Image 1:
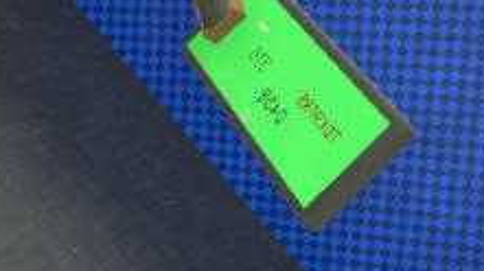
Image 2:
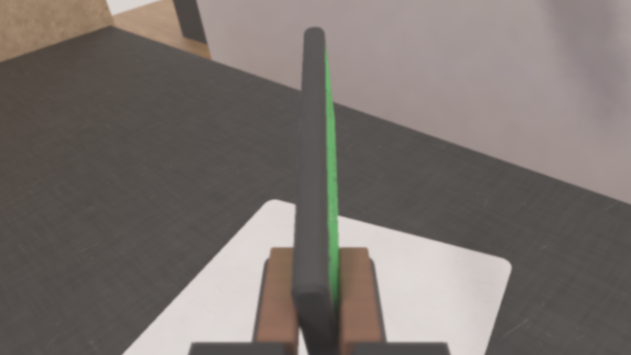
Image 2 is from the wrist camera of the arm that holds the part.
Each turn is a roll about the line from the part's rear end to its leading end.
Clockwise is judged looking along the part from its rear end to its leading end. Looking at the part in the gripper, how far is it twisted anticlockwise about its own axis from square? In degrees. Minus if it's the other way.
+7

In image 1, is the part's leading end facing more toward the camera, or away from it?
toward

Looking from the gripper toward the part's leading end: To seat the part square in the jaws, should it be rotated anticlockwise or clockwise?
clockwise

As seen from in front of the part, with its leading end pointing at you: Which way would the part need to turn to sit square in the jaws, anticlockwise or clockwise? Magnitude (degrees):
7° anticlockwise

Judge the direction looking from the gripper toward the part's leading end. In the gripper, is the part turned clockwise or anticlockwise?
anticlockwise

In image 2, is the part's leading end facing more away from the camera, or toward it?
away
